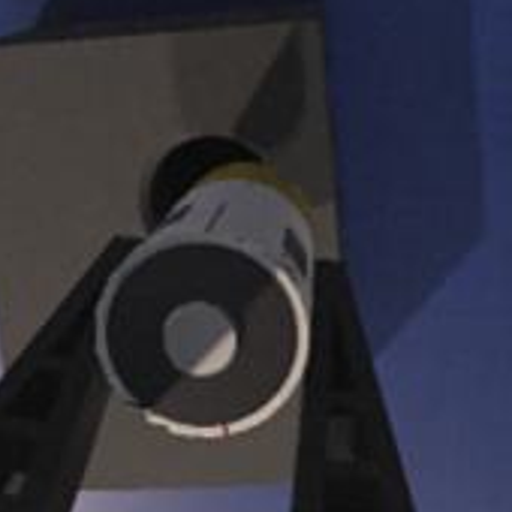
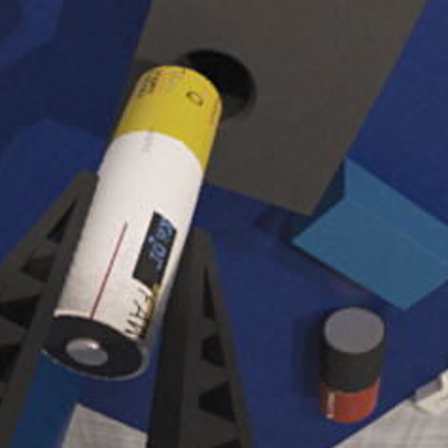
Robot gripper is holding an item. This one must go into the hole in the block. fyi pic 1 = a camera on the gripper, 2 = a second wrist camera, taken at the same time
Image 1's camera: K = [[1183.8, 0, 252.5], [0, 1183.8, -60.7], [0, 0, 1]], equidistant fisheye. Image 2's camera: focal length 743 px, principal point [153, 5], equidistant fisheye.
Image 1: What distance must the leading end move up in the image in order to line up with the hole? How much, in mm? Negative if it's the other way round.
+1.7
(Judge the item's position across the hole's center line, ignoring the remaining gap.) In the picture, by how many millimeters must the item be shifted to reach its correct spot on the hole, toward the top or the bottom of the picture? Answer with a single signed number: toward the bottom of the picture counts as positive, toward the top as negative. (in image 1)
-1.7 mm
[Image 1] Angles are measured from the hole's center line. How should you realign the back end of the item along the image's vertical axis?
Tilt it down
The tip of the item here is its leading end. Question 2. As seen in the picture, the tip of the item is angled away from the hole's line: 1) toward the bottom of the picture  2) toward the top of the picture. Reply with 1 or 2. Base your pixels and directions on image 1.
1
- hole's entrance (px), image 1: [211, 200]
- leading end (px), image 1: [247, 228]
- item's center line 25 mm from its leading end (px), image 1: [235, 256]
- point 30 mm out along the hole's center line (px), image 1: [190, 245]
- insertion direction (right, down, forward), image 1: [0.06, 0.00, 1.00]
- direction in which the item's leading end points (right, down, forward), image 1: [0.06, 0.09, 0.99]
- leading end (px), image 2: [177, 101]
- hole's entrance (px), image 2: [207, 90]
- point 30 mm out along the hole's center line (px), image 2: [188, 163]
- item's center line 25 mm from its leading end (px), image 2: [151, 173]
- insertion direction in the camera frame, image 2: [0.20, -0.44, 0.88]
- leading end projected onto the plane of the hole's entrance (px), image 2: [185, 74]
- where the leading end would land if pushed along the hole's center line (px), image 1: [252, 211]
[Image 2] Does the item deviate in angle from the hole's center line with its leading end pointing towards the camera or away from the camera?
towards
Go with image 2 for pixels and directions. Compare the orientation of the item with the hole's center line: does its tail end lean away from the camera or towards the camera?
away
